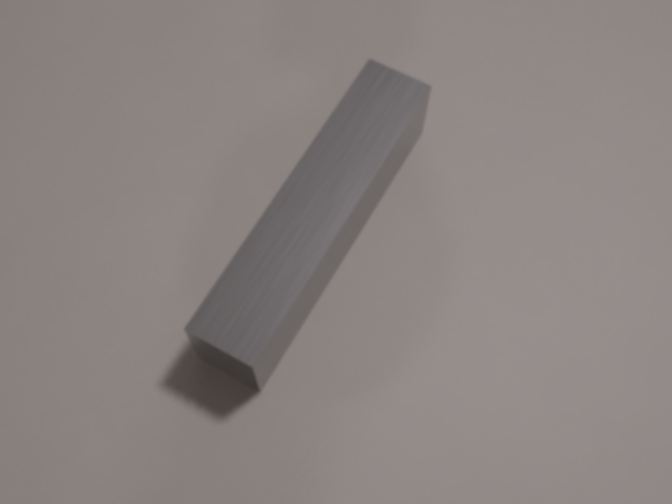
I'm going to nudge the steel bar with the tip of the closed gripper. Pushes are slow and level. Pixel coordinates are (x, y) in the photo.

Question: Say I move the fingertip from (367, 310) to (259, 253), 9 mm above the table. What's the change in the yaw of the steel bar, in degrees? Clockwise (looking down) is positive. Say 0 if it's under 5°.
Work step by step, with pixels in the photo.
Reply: In the photo, it goes mostly left.
The center of mass is at (316, 219). Projected to the push's height, it's at (316, 226).
The push's line passes below the center of mass.
Pushing left, below the center of mass, turns it clockwise.
Answer: 31
